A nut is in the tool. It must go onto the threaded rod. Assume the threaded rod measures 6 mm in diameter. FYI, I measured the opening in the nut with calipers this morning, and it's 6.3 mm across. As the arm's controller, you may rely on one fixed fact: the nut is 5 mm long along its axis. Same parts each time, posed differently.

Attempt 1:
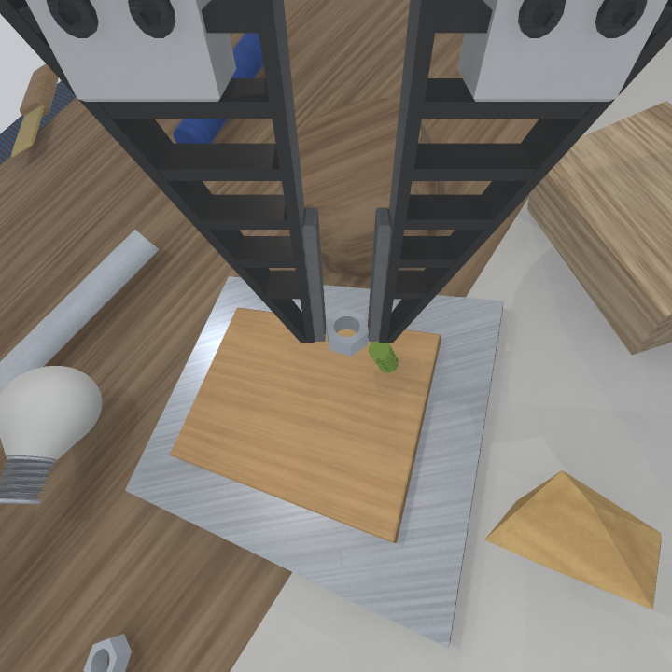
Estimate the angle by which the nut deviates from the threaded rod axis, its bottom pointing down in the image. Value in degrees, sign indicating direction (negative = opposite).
10.3
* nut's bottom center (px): (346,339)
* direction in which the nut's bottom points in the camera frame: [0.00, 0.62, 0.79]

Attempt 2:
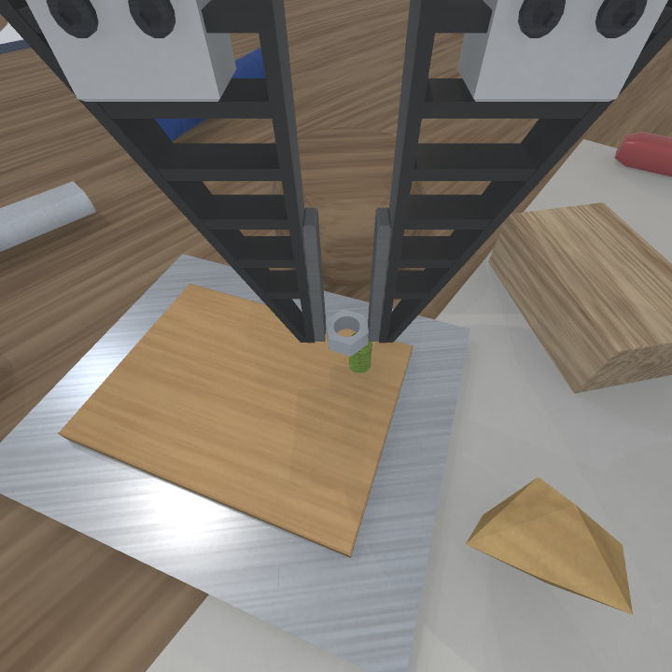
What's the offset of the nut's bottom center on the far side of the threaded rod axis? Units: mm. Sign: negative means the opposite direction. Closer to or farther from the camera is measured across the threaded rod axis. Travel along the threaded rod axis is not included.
0
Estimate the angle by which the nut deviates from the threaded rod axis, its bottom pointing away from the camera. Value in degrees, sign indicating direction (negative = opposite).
0.0
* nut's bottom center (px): (346,339)
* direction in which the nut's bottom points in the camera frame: [0.00, 0.62, 0.79]

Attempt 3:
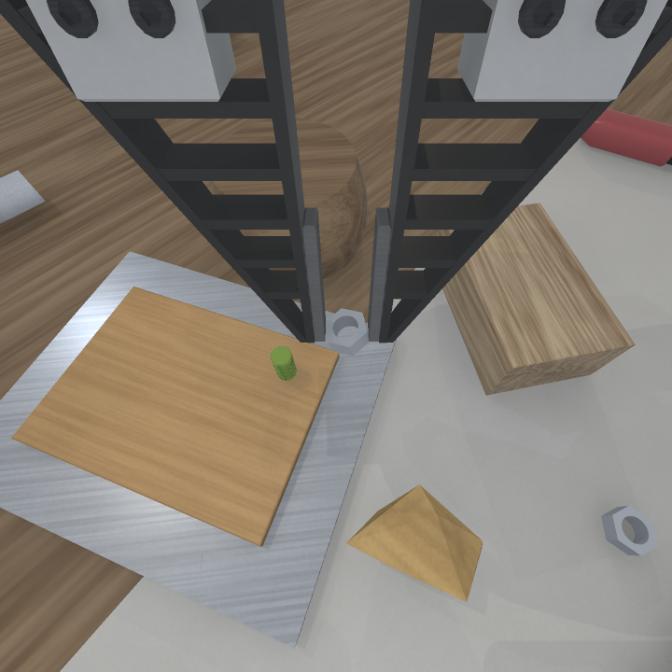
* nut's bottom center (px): (349,337)
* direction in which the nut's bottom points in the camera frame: [0.19, 0.48, 0.85]

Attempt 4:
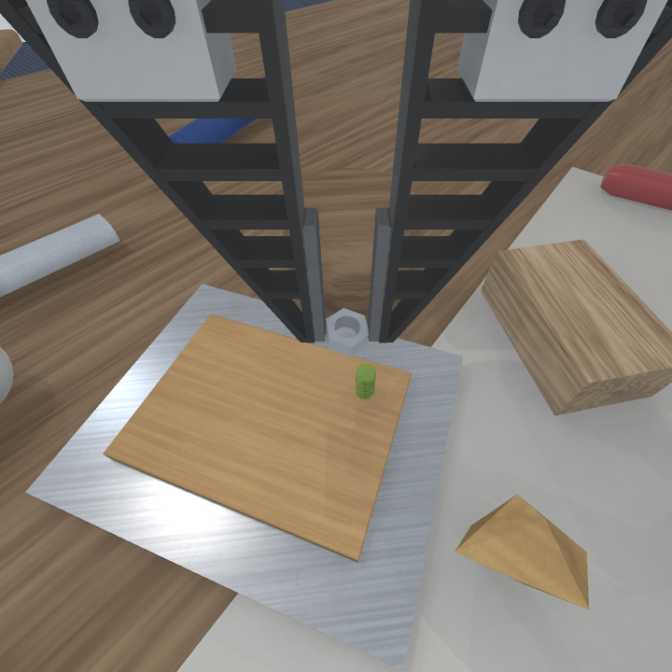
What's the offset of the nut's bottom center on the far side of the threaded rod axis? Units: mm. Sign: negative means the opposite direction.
0
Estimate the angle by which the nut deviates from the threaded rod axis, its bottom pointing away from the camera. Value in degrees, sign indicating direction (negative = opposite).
5.3
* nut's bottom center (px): (345,337)
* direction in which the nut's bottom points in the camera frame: [-0.09, 0.54, 0.84]

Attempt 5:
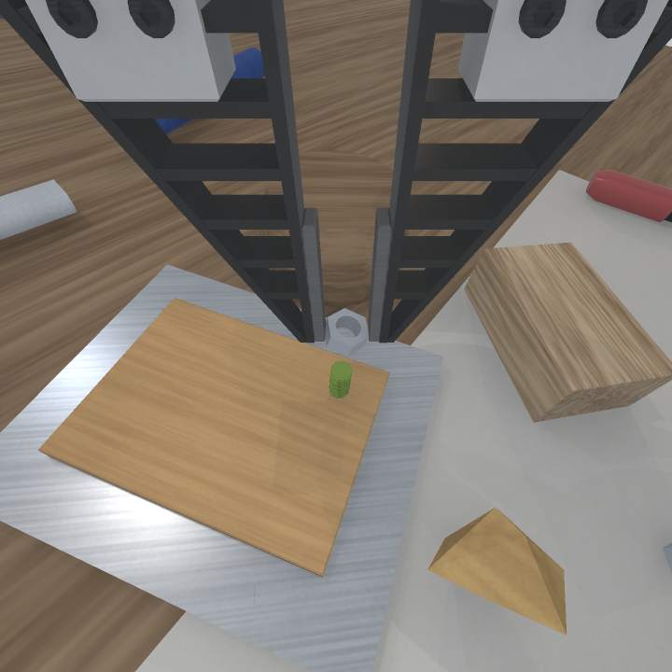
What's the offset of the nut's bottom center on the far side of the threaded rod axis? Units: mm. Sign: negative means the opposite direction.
4
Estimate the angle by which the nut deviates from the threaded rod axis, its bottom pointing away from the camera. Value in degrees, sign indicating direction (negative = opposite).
1.3
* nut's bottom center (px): (343,338)
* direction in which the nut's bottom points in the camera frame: [-0.24, 0.55, 0.80]

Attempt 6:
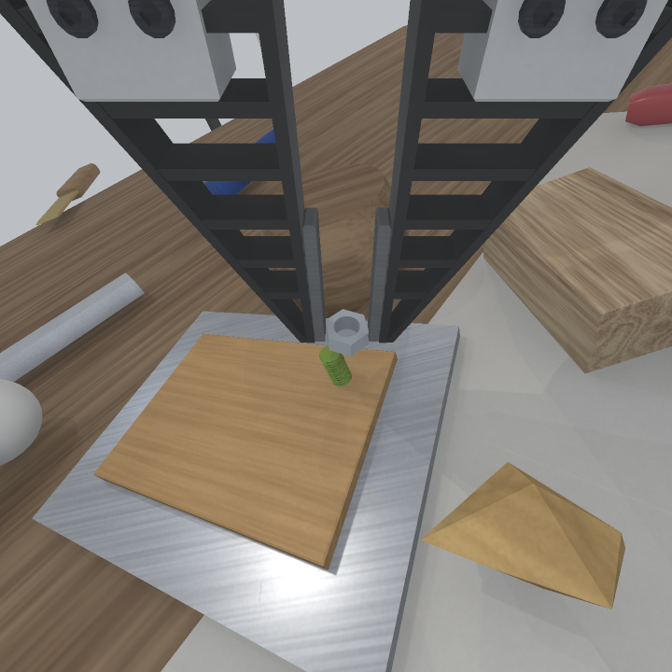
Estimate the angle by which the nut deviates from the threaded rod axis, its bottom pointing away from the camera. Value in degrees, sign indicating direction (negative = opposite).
12.4
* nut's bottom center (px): (346,339)
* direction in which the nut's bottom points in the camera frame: [0.00, 0.62, 0.79]

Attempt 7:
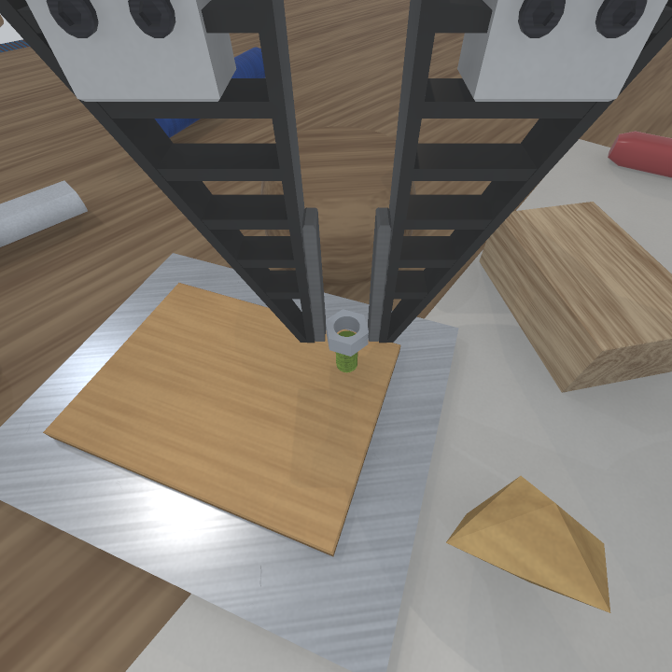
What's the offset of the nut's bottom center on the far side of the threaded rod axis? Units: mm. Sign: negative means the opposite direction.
0
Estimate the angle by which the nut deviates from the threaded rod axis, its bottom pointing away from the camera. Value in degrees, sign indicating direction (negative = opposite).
0.0
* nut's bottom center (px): (346,339)
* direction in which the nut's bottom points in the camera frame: [0.00, 0.62, 0.79]

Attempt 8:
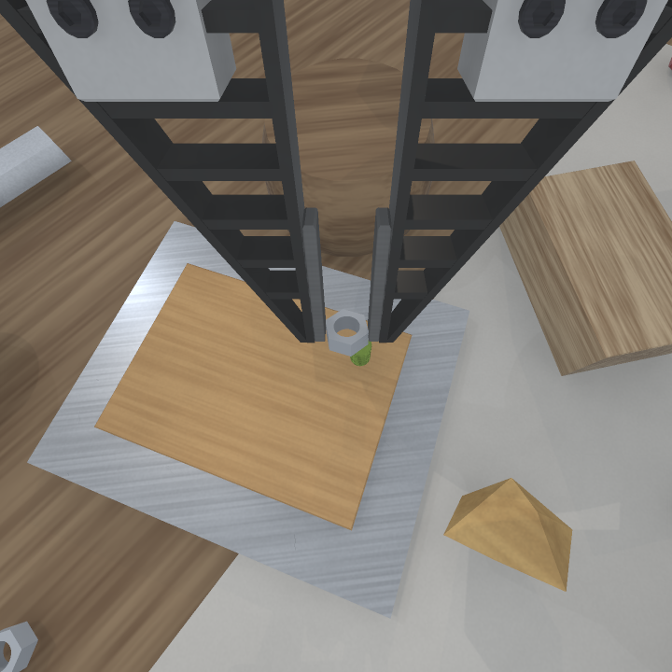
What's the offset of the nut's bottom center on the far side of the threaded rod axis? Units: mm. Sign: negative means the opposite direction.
0
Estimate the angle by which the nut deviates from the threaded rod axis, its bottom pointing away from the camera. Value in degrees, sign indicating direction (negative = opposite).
-18.0
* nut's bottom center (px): (346,339)
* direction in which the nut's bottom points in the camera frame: [0.00, 0.62, 0.79]
